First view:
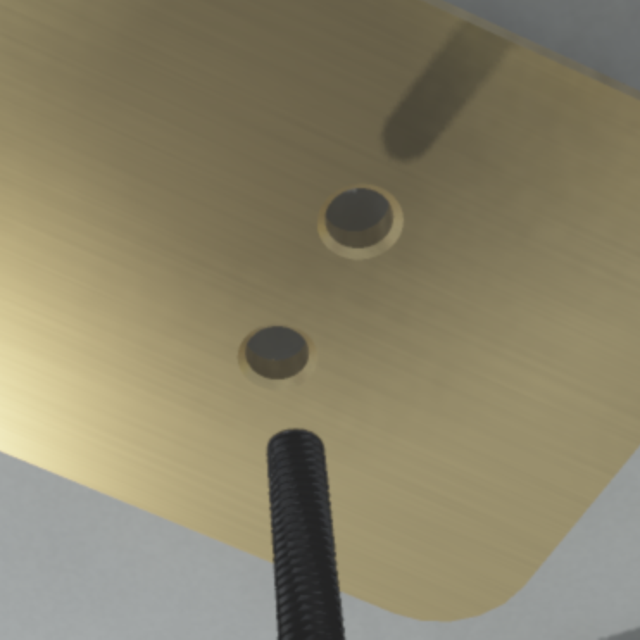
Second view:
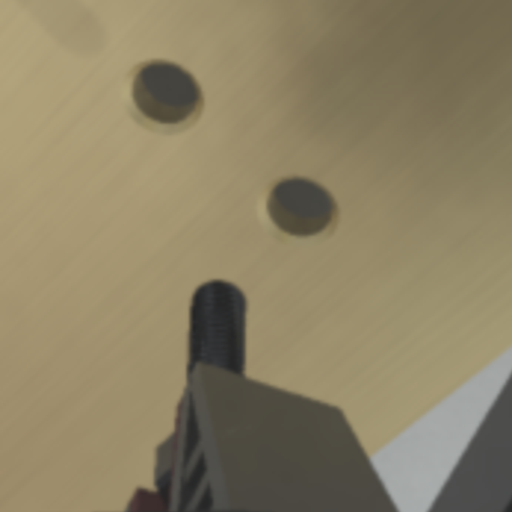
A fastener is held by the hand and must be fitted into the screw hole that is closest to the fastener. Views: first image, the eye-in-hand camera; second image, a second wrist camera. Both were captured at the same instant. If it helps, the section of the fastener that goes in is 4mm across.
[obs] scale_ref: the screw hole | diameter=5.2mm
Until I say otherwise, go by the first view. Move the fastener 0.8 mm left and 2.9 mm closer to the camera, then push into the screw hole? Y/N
No. That move goes the wrong way. Swing the fastener's back end 12 degrees closer to the camera, pivoting on its tip. Move the fastener 0.8 mm left and 2.9 mm farther from the camera. Then push it straight in.
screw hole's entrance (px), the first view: (277, 357)
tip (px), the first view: (295, 446)
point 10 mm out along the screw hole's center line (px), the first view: (282, 433)
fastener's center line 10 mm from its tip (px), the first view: (305, 574)
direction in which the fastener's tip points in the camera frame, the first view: [0.08, -0.59, 0.80]
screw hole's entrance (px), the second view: (297, 211)
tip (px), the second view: (218, 301)
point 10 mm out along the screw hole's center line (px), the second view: (271, 280)
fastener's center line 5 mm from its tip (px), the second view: (216, 343)
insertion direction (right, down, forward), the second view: [0.24, -0.51, 0.83]
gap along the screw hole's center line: 15.3 mm
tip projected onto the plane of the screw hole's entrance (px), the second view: (263, 194)
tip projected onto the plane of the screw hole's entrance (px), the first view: (284, 326)

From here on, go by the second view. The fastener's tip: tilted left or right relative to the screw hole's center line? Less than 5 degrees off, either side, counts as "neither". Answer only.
left

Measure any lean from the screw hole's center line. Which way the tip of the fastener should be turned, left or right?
It should be turned to the right.
